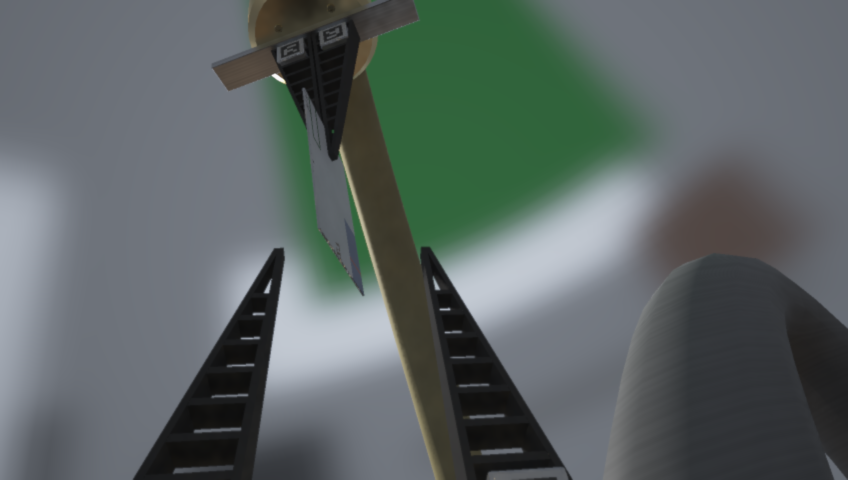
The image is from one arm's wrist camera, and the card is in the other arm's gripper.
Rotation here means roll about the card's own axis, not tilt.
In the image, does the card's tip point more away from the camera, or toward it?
toward
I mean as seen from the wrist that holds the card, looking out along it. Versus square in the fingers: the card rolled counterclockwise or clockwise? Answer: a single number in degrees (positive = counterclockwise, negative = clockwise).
3
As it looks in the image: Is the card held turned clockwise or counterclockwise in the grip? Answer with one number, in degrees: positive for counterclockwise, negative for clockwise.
-3
